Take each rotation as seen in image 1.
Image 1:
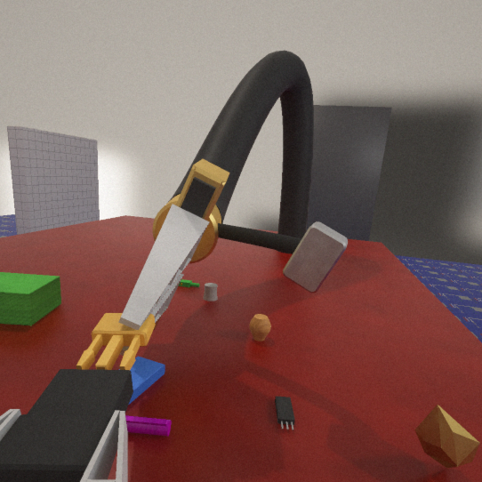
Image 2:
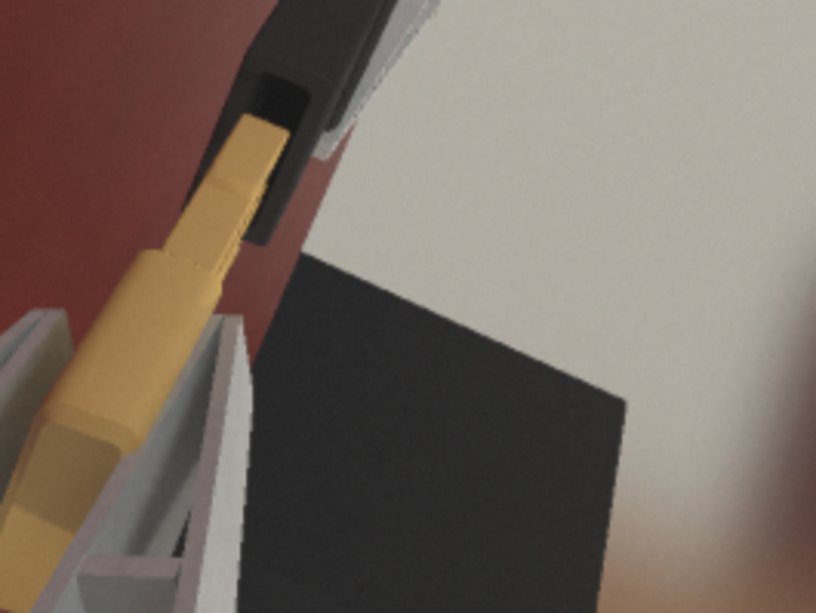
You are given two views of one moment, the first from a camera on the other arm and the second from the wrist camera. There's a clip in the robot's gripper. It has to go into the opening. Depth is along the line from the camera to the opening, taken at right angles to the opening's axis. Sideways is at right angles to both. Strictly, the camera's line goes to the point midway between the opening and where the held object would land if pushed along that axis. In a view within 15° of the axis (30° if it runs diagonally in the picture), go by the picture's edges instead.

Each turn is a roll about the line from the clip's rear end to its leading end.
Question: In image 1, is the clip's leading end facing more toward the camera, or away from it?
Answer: toward
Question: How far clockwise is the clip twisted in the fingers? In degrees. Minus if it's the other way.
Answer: -26
